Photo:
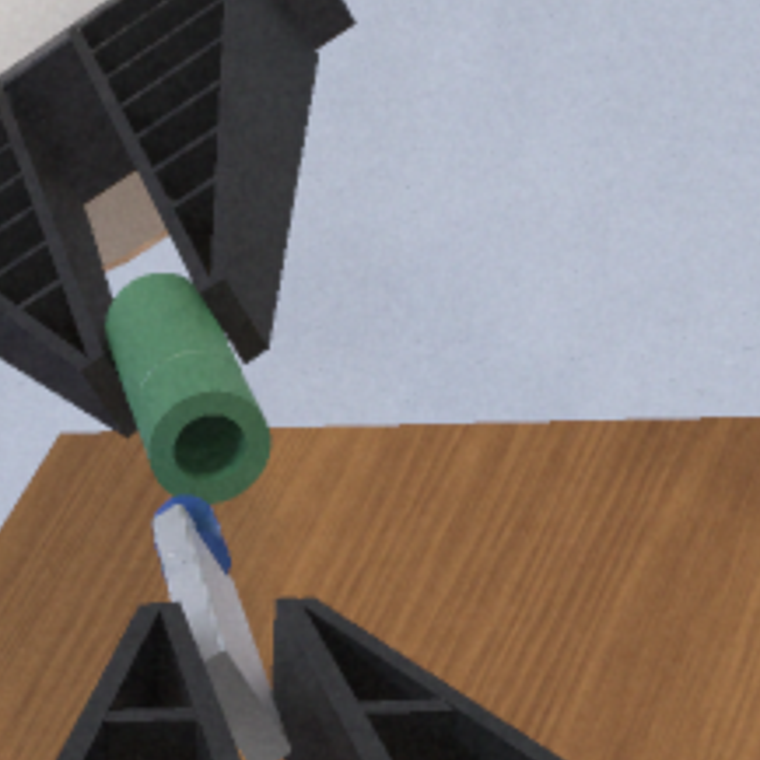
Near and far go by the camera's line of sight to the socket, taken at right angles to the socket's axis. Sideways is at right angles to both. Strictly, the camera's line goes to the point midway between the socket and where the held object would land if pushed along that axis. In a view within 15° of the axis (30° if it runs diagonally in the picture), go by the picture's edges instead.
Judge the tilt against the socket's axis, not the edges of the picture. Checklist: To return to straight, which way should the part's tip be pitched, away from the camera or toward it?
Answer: The tip should be pitched 10.7° toward the camera.
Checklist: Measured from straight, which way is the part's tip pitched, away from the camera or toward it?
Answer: The tip is pitched 10.7° away from the camera.
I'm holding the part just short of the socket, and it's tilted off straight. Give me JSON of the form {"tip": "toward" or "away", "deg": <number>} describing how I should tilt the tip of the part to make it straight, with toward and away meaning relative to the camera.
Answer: {"tip": "toward", "deg": 10.7}
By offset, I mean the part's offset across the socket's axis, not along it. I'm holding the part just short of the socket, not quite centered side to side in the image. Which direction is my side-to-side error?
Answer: Leftward.
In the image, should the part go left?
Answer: No
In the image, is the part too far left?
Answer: Yes
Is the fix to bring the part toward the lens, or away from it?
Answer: Toward the lens, 4 mm.
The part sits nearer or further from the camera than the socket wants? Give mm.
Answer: Further, 4 mm.
